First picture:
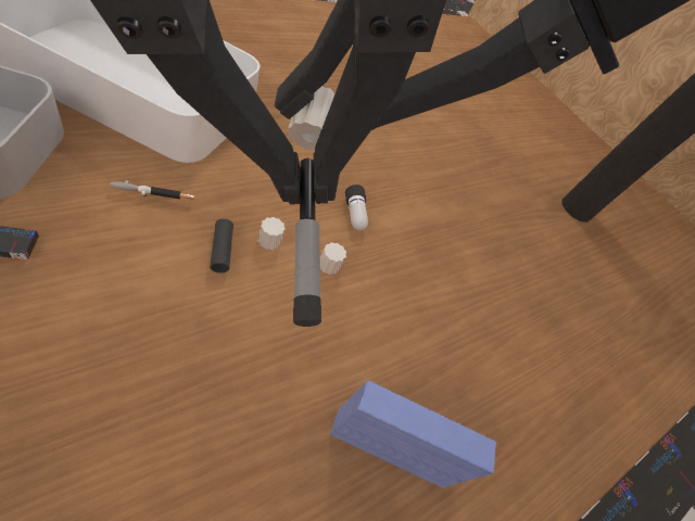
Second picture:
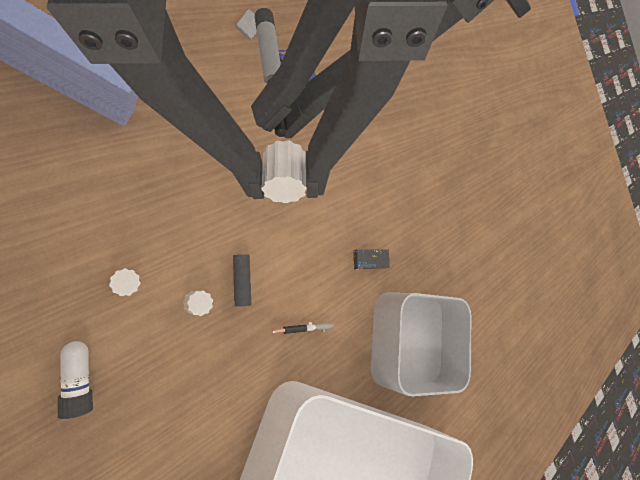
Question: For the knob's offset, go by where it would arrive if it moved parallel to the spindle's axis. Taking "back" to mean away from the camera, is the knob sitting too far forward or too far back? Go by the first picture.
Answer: too far forward
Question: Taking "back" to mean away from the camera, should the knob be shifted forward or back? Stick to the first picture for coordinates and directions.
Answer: back
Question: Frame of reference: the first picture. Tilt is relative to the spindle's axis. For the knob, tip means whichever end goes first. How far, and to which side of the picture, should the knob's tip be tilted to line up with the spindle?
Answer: 14° to the right
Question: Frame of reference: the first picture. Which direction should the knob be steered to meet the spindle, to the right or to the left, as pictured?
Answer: It should be steered to the left.
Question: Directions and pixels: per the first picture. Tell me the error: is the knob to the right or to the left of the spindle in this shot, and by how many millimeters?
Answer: To the right, 1.1 millimeters
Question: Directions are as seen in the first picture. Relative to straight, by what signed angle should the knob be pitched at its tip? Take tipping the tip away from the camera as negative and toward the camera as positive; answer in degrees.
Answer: +6°
